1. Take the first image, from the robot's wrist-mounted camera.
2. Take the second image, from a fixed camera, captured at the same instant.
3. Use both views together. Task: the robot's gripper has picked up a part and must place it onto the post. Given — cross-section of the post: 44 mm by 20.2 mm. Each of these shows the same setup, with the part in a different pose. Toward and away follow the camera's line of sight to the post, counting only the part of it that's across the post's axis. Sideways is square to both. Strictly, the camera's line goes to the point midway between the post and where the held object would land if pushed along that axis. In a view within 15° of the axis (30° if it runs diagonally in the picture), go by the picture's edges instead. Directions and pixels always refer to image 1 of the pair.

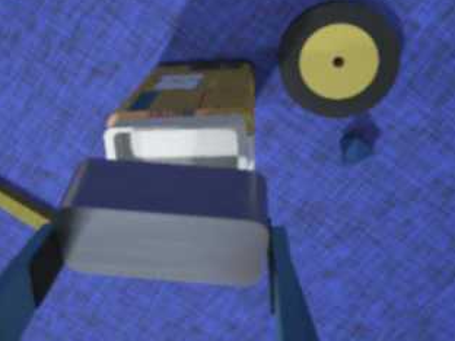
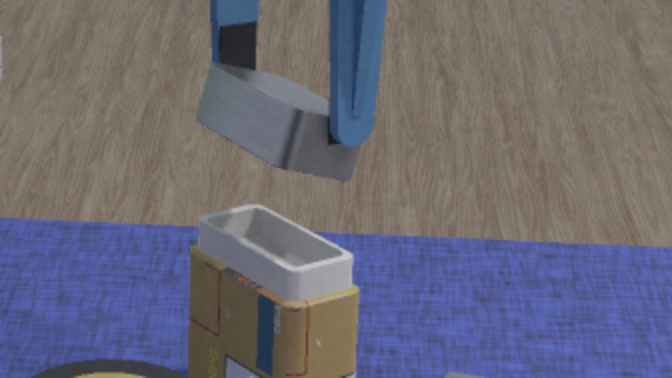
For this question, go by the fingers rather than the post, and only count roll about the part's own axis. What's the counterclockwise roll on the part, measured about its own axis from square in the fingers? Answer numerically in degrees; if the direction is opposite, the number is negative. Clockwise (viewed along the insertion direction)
-5
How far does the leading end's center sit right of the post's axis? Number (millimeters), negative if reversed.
3
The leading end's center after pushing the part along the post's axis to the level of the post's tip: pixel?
(185, 157)
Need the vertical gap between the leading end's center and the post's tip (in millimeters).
23 mm

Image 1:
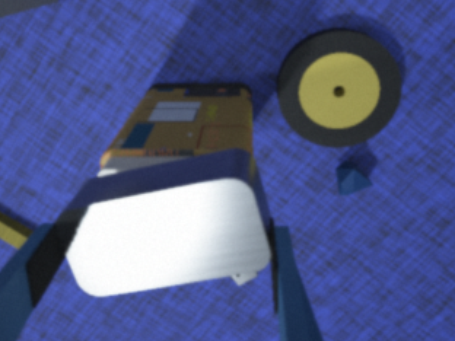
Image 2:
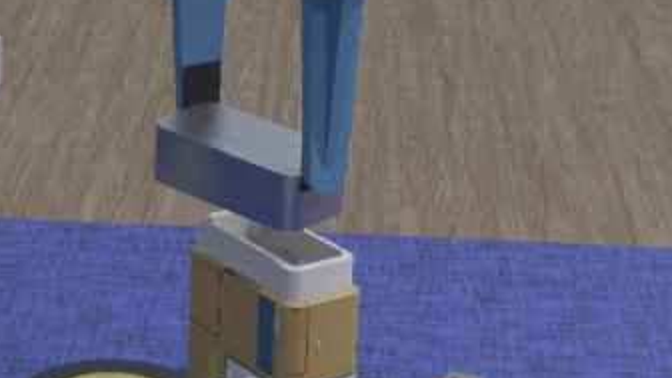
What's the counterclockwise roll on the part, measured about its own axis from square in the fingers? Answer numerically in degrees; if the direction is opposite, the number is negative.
14
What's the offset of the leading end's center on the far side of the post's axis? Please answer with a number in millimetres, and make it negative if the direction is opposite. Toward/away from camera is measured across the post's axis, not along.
-7
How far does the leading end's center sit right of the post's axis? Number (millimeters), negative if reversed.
1
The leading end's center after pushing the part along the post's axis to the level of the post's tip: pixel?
(181, 179)
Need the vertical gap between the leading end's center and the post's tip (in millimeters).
12 mm

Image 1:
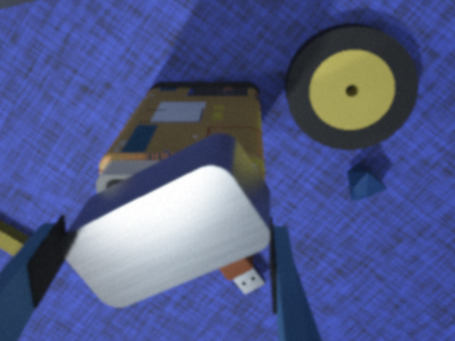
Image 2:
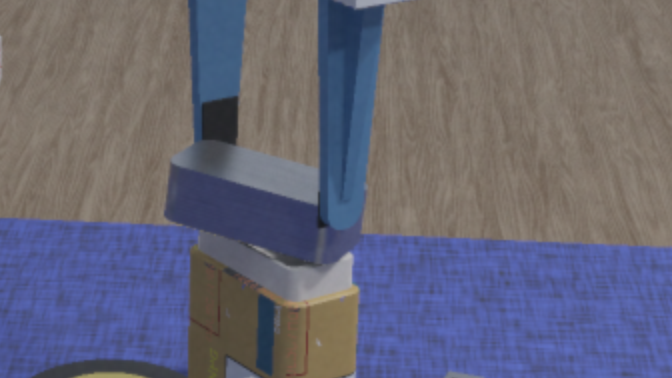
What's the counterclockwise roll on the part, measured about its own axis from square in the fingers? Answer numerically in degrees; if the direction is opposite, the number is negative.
31
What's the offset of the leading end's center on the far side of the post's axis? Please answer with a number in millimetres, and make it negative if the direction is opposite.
-4
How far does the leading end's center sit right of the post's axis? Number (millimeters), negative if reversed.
-1
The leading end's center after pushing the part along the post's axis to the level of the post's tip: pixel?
(177, 195)
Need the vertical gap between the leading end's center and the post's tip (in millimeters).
3 mm

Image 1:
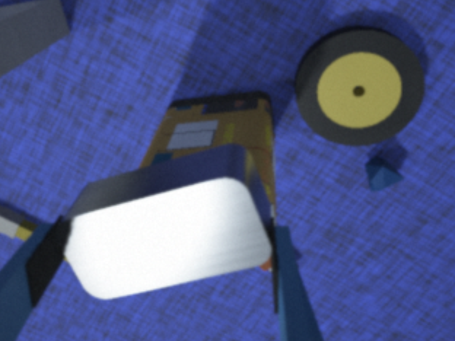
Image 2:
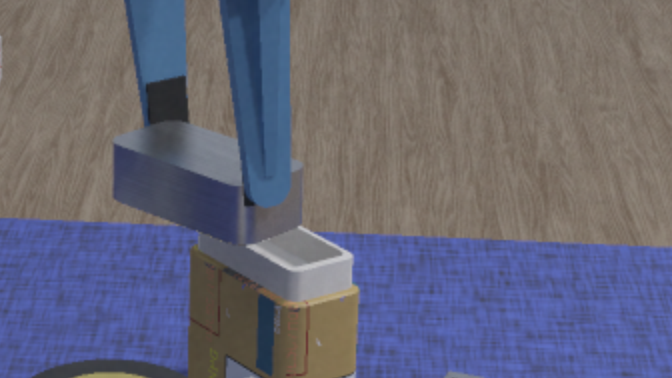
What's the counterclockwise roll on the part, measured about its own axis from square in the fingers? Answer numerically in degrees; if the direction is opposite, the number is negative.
19
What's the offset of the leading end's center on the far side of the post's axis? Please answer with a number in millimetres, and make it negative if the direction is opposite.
-20
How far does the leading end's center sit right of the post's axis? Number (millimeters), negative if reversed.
-8
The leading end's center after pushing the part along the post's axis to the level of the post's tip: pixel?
(182, 176)
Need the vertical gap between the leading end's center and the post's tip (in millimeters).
12 mm

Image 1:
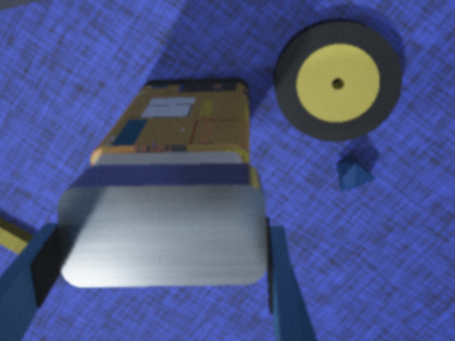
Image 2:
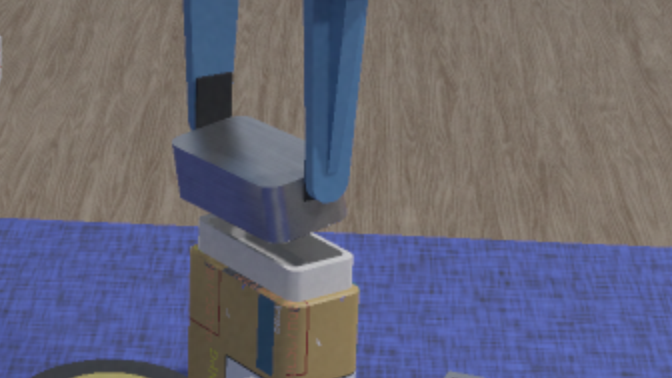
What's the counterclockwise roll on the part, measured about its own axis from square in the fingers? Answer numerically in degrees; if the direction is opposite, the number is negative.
0
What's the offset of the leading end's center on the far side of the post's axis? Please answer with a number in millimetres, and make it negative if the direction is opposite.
-3
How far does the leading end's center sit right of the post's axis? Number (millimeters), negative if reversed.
2
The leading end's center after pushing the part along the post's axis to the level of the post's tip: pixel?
(175, 191)
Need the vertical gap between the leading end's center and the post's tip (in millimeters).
8 mm
